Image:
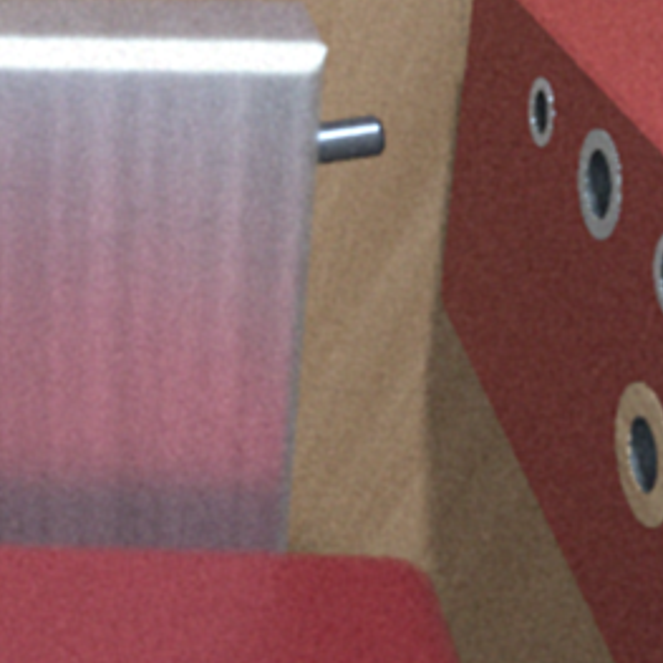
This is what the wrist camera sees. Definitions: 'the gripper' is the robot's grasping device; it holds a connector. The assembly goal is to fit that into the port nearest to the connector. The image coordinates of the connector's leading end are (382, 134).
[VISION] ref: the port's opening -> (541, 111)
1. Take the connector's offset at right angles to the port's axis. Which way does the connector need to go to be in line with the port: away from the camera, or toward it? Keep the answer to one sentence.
It needs to go away from the camera.

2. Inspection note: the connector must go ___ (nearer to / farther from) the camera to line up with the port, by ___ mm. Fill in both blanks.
Farther from, 5 mm

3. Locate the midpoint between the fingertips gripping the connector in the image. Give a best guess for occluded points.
(30, 161)

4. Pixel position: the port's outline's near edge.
(548, 111)

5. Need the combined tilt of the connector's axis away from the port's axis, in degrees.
10°
